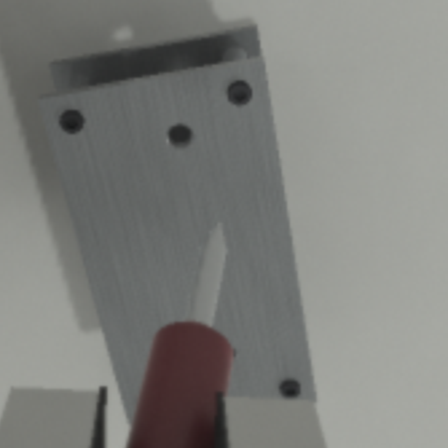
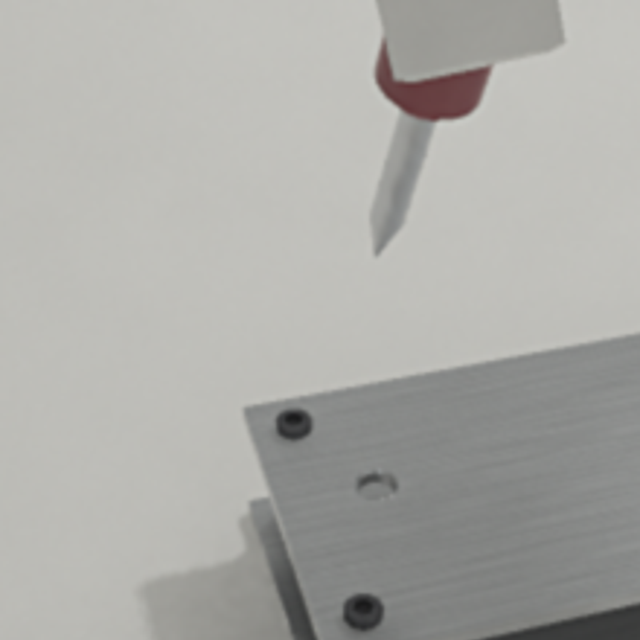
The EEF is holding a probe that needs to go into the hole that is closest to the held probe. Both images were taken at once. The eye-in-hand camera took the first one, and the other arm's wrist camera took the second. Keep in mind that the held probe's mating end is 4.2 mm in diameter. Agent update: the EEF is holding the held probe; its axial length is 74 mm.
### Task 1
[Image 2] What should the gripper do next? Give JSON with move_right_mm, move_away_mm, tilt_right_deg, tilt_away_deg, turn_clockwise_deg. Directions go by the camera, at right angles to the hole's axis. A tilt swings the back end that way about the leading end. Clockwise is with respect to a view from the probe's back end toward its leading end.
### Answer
{"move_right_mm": 0.2, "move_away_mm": -6.5, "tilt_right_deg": -12, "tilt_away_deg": 9, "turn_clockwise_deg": 0}
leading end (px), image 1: (218, 223)
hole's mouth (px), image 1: (179, 136)
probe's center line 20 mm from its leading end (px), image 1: (199, 314)
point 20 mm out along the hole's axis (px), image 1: (179, 187)
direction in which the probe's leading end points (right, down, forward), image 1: [0.21, -0.61, 0.77]
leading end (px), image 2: (375, 255)
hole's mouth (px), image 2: (376, 484)
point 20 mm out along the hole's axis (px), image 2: (376, 363)
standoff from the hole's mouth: 31 mm
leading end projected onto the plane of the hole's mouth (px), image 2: (374, 448)
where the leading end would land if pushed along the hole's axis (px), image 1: (213, 138)
